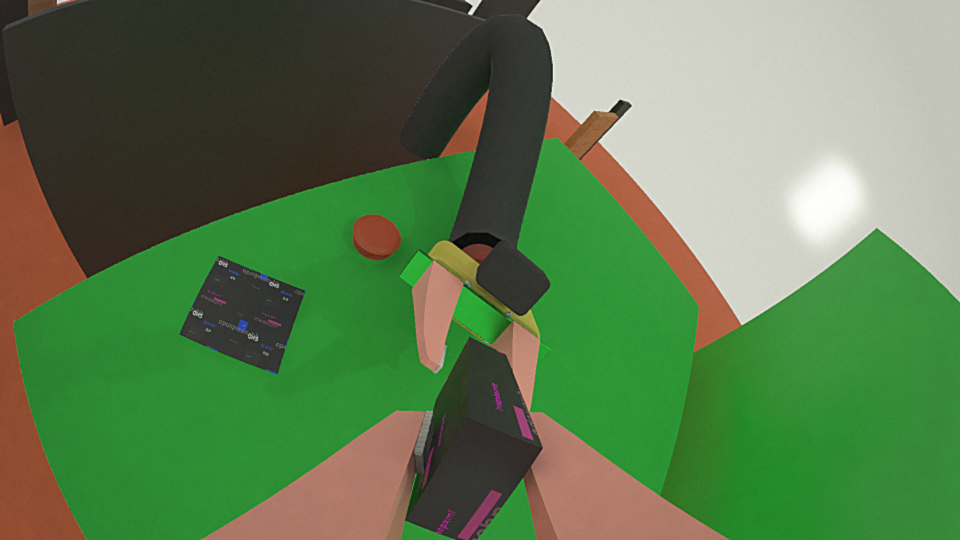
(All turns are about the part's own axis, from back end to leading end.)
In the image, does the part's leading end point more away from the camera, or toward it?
away
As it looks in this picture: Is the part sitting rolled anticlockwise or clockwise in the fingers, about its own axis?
clockwise
